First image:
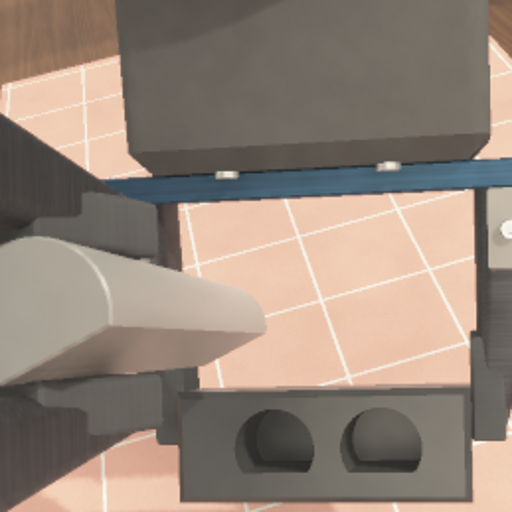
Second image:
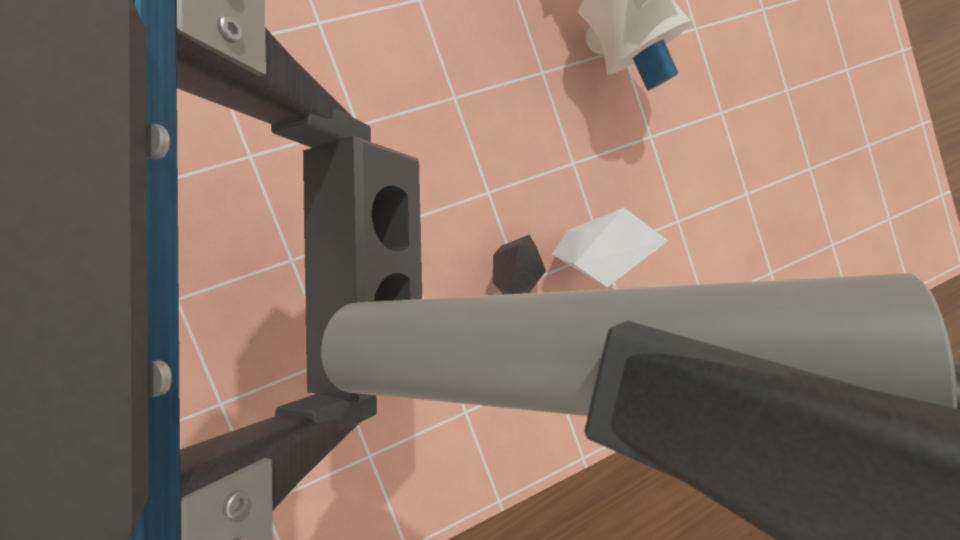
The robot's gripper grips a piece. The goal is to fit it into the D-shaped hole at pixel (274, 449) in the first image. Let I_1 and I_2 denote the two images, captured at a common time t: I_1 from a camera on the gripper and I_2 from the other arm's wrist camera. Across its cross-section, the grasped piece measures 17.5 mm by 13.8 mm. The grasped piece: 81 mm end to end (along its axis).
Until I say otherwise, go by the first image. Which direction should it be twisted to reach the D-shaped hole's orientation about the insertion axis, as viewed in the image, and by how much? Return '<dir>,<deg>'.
clockwise,26

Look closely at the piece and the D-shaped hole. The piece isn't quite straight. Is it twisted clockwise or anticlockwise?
anticlockwise

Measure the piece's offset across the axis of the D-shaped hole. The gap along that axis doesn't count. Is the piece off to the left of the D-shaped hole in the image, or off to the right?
It's off to the left.

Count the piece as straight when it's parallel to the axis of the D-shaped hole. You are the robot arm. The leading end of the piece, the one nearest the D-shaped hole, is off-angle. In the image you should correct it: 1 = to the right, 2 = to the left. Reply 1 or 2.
1

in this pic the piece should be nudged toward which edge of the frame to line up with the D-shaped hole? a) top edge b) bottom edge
b

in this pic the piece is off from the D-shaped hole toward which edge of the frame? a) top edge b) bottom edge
a
